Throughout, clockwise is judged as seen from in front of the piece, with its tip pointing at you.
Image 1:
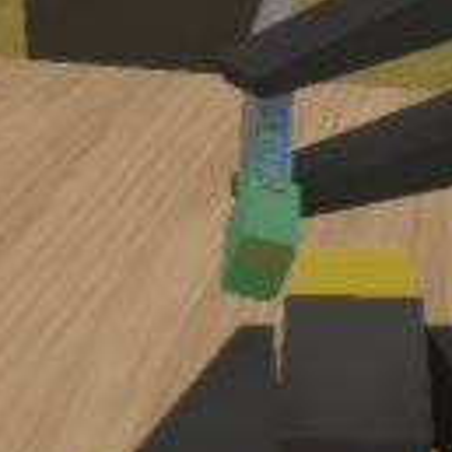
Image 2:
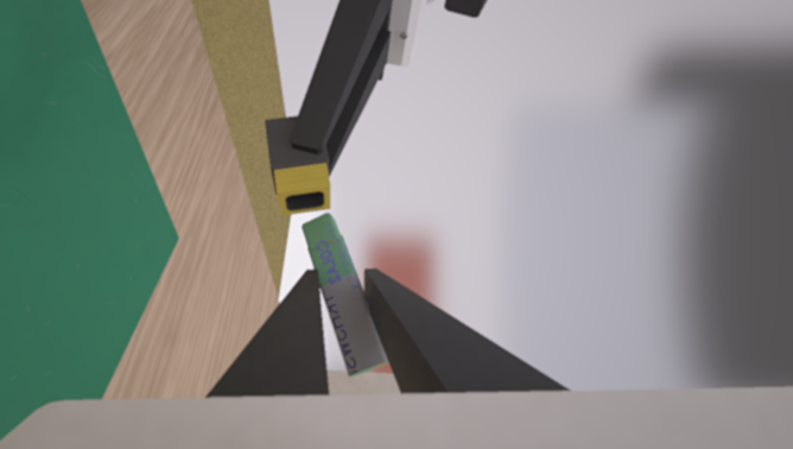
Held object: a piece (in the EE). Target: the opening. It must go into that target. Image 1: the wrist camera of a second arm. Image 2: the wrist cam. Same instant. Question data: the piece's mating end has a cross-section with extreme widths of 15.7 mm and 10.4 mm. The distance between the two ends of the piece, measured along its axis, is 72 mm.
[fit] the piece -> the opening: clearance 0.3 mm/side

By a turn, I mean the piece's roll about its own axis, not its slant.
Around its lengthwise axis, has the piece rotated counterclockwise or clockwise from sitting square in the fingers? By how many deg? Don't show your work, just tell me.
clockwise, 21 degrees

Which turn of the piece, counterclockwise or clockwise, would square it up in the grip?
counterclockwise
